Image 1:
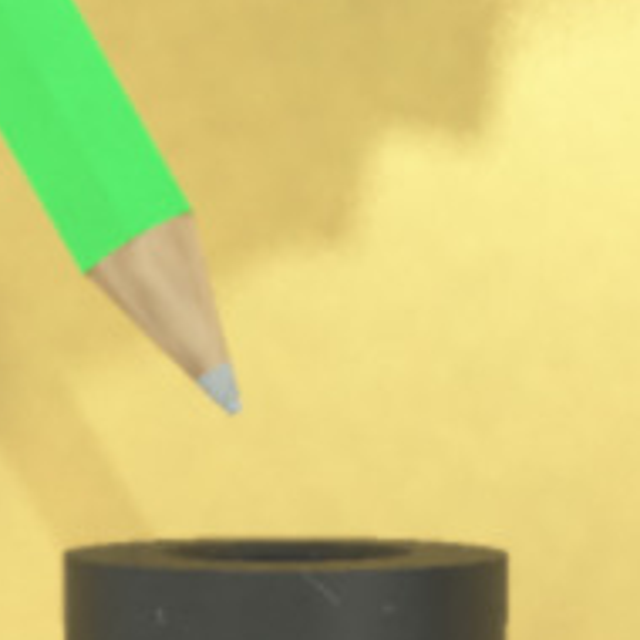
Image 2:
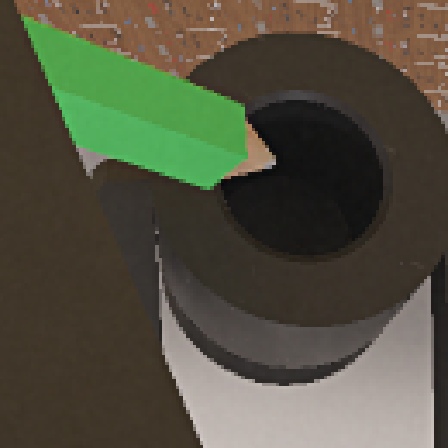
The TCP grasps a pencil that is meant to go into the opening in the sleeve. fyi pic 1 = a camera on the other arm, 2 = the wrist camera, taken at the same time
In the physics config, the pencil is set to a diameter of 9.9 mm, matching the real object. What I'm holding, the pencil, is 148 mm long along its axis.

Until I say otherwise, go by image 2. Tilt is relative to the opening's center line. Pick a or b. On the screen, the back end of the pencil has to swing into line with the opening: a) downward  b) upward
a
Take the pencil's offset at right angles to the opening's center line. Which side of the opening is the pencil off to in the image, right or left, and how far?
Left, 3.4 mm
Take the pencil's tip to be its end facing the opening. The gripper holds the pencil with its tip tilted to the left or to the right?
The tip is tilted to the right.
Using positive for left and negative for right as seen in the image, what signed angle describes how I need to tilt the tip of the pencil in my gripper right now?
30°
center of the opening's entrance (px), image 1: (285, 551)
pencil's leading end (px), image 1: (236, 412)
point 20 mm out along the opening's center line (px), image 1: (285, 260)
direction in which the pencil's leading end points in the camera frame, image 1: [0.50, 0.86, 0.13]
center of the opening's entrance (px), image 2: (301, 175)
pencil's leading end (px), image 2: (271, 161)
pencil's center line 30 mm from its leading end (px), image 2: (108, 102)
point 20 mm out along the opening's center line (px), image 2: (312, 134)
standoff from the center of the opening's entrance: 9.7 mm
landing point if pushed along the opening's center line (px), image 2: (267, 180)
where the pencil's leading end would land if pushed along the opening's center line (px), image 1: (237, 552)
